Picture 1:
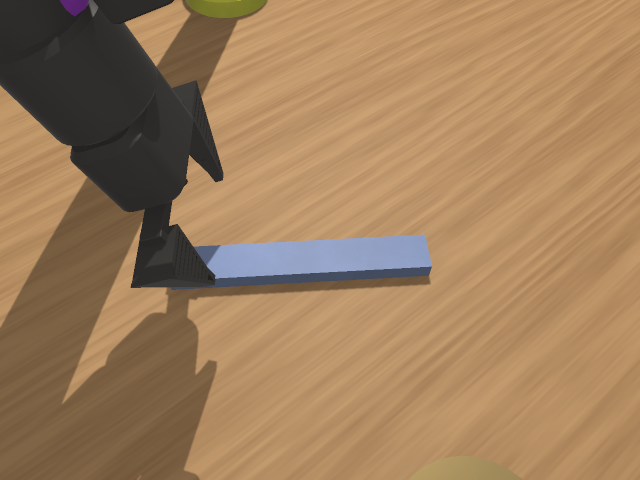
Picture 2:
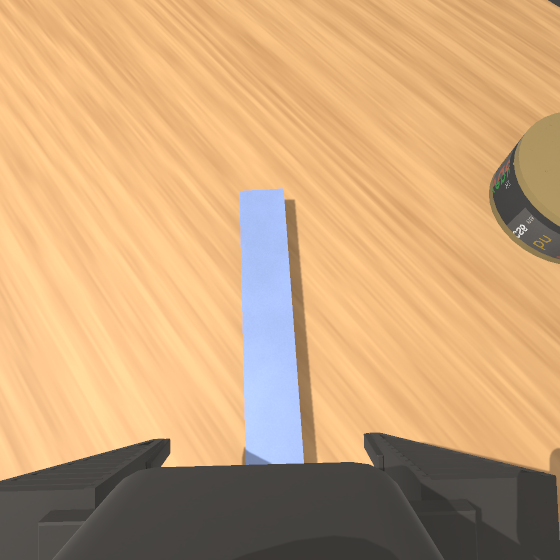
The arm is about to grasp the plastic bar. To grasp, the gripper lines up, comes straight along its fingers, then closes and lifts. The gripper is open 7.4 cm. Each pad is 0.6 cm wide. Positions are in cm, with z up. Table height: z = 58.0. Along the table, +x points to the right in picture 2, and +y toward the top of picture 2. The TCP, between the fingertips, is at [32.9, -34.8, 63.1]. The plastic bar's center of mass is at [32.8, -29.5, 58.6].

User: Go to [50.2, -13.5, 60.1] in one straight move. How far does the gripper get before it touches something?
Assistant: About 15.6 cm
